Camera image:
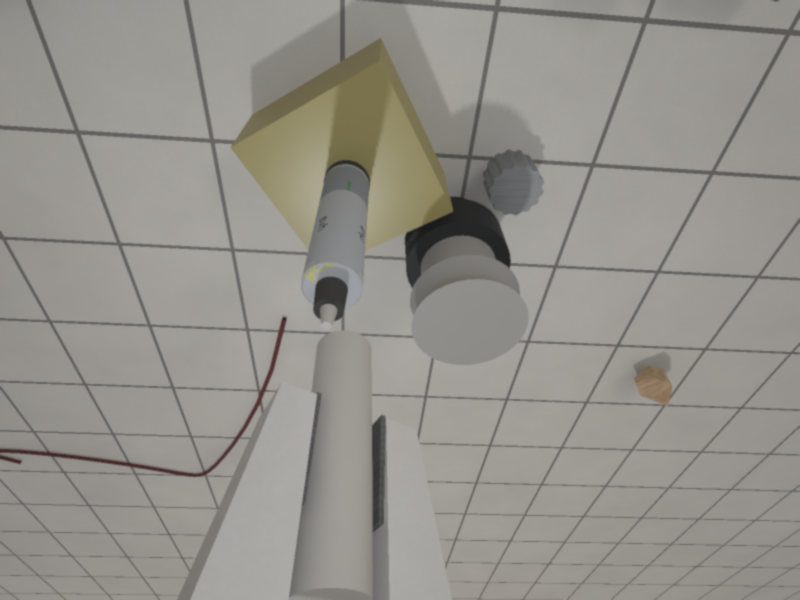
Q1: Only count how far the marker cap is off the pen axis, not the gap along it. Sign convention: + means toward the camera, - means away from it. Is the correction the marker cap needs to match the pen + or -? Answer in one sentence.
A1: The correction is -.
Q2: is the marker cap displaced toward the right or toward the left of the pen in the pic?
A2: toward the right
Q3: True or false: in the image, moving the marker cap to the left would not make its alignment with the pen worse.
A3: True
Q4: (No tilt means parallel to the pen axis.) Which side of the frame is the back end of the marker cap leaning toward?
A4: Right
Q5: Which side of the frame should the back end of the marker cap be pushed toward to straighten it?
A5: Left
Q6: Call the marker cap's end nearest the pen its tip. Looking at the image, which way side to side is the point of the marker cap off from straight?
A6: Left
